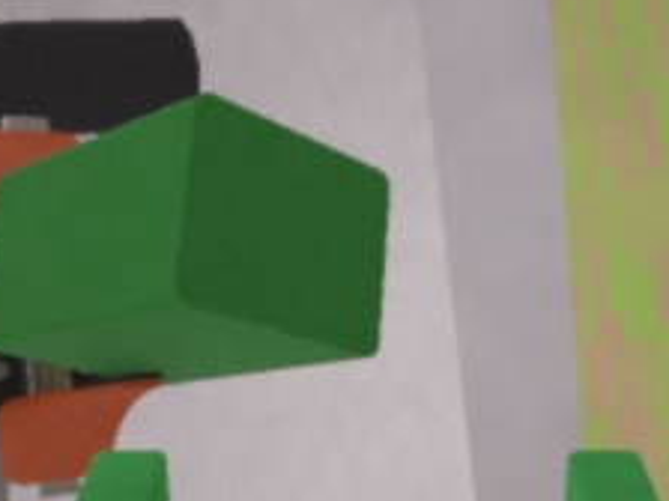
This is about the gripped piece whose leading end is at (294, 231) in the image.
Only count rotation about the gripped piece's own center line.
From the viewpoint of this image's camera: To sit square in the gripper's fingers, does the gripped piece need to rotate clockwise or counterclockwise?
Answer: counterclockwise
